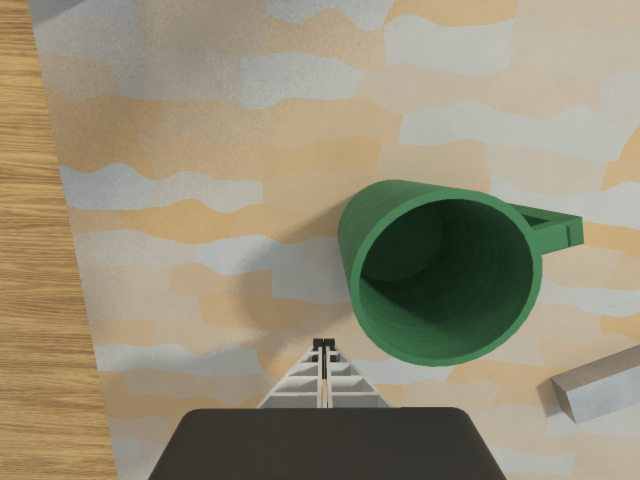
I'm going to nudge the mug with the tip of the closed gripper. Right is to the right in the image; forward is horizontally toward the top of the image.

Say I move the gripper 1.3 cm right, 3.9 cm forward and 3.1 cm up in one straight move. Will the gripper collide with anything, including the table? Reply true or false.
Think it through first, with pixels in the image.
Path of the gripper's tip: (323, 347) to (352, 316)
Height above the table: 4.2 cm to 7.3 cm
After 3.1 cm, a finger hits the mug at (379, 347).
Answer: true

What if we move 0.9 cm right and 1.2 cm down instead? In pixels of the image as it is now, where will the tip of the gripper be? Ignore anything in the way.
(337, 335)
